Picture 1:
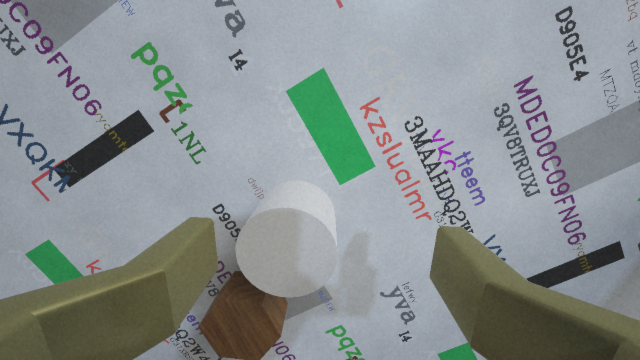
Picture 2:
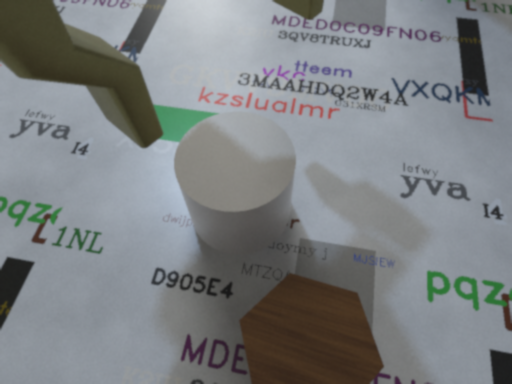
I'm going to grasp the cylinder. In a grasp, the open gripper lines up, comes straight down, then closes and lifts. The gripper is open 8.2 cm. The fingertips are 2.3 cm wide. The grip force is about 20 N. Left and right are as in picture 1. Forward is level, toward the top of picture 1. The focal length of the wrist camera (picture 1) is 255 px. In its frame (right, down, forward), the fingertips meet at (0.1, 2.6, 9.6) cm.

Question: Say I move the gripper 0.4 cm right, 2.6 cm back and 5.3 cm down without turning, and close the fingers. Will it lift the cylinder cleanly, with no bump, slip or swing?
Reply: No

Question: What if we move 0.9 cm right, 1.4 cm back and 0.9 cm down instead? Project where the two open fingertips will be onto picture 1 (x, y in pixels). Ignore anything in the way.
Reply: (249, 263) and (440, 270)

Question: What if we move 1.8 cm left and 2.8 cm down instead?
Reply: (204, 215) and (373, 221)

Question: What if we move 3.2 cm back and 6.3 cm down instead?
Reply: (262, 237) and (388, 242)

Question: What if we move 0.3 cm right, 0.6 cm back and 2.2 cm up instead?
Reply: (199, 299) and (470, 311)

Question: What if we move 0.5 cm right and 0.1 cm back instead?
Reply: (229, 248) and (446, 256)

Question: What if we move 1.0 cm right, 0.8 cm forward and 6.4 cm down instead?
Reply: (274, 178) and (409, 183)

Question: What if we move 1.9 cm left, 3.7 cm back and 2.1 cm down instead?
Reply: (204, 288) and (367, 295)
